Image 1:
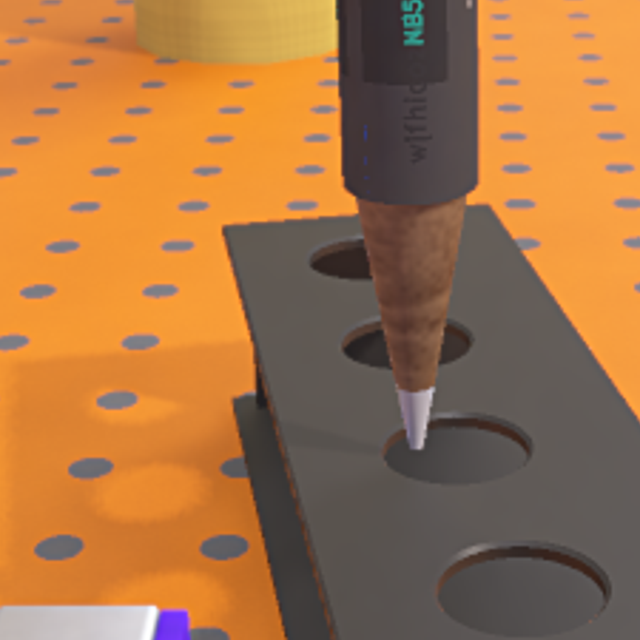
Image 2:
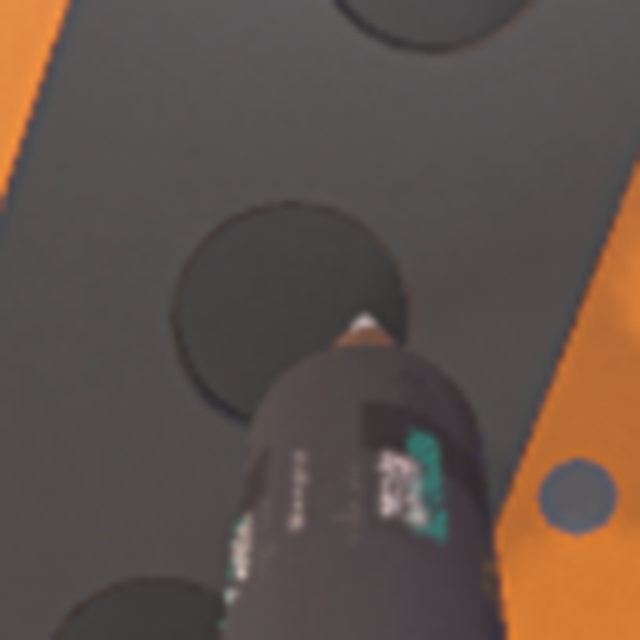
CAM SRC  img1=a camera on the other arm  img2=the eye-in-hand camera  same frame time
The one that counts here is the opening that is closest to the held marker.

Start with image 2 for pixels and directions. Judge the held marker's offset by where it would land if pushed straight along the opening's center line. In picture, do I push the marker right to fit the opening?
No

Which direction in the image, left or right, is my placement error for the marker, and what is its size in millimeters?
Right, 5.1 mm
